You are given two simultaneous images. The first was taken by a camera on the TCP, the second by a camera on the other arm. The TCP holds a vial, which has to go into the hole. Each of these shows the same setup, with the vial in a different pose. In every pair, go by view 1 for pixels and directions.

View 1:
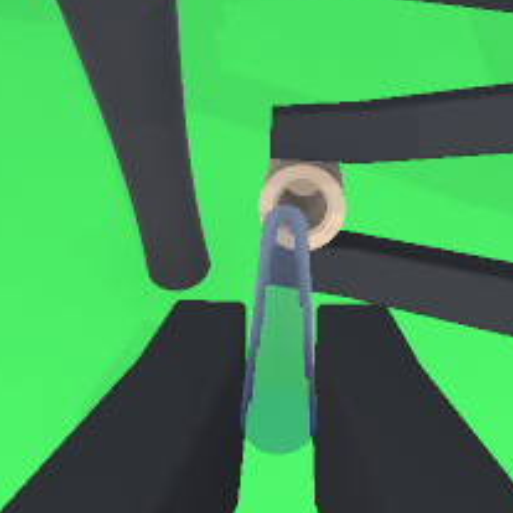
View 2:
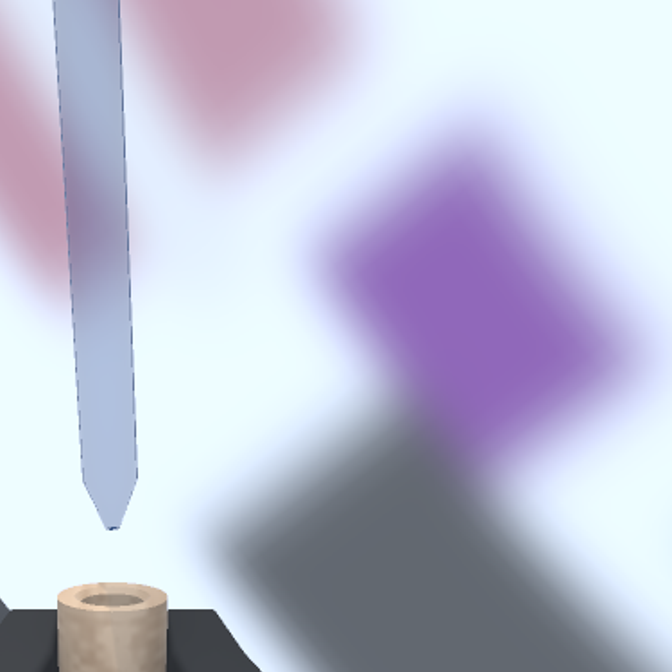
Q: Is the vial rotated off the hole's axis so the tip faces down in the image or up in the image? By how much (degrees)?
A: Up, 3 degrees

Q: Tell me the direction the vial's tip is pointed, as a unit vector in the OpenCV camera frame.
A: [0.00, -0.35, 0.94]

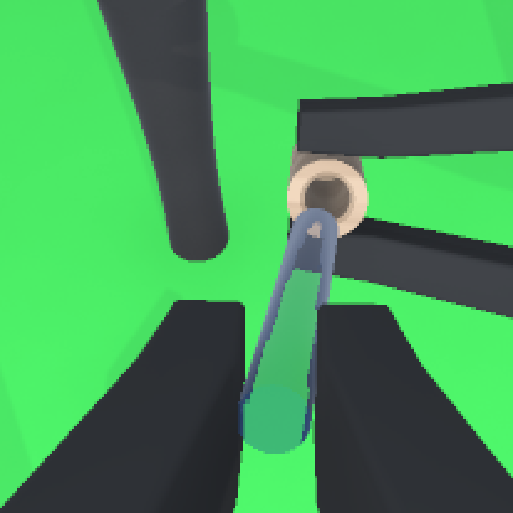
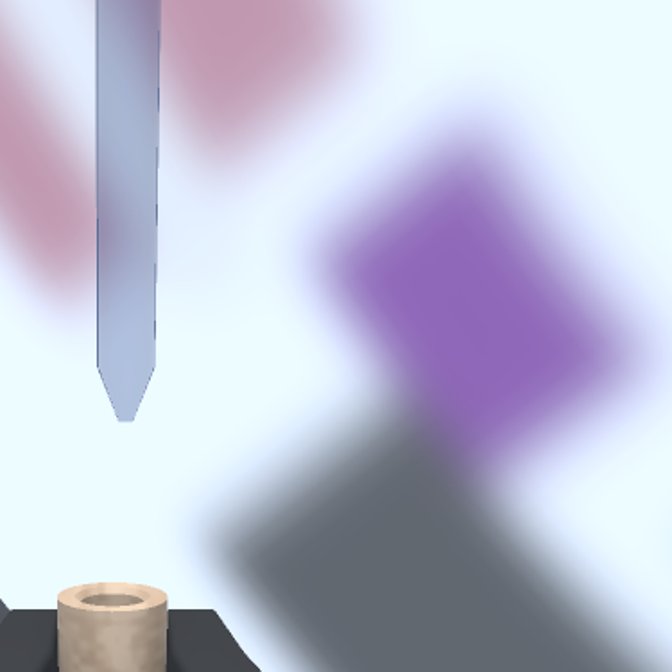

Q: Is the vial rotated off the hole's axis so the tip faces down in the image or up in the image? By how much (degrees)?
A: 0 degrees

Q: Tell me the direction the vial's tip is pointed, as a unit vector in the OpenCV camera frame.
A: [0.08, -0.34, 0.94]

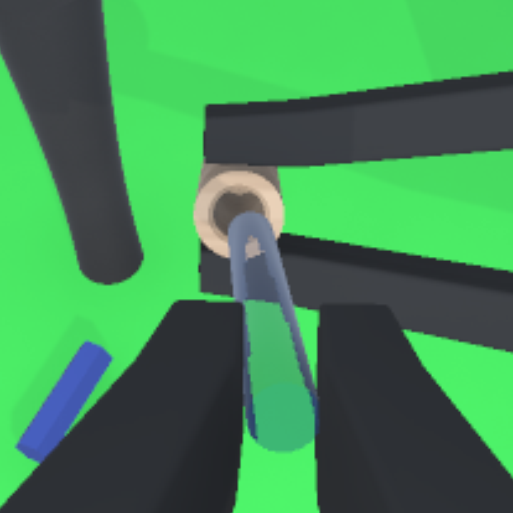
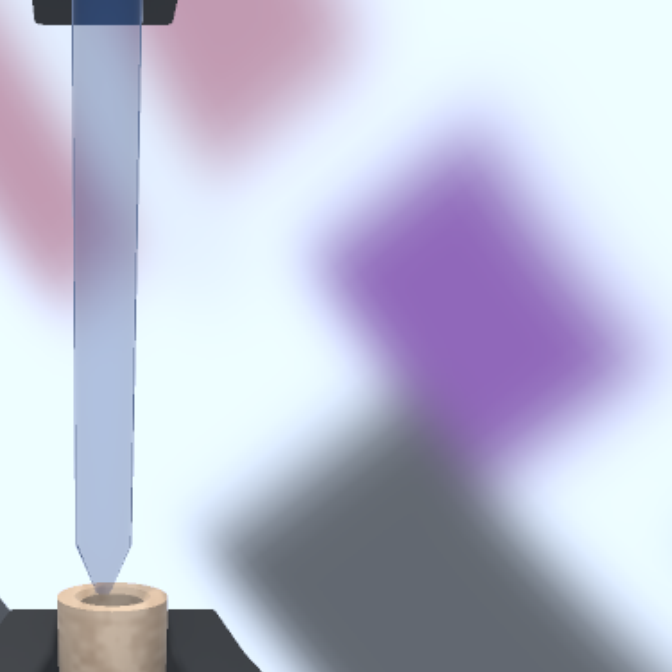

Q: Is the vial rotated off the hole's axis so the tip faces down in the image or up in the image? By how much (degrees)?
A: 0 degrees

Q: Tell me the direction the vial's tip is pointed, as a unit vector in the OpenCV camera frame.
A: [-0.08, -0.33, 0.94]
